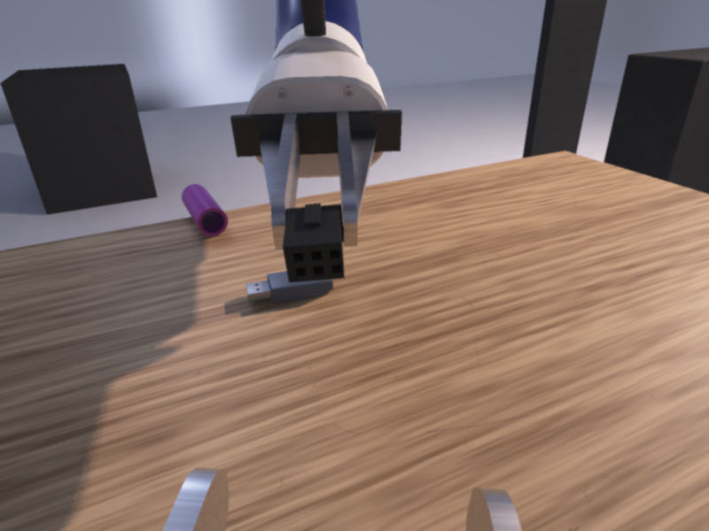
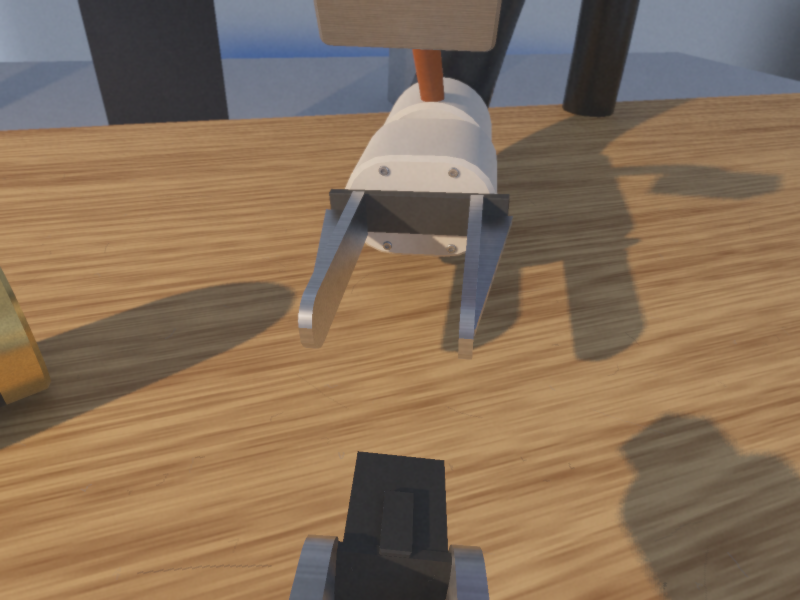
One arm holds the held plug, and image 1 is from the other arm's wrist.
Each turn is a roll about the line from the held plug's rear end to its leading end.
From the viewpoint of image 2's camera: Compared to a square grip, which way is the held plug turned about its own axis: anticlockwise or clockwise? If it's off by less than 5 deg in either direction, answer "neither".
neither

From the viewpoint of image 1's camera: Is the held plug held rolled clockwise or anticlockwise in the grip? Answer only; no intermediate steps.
anticlockwise
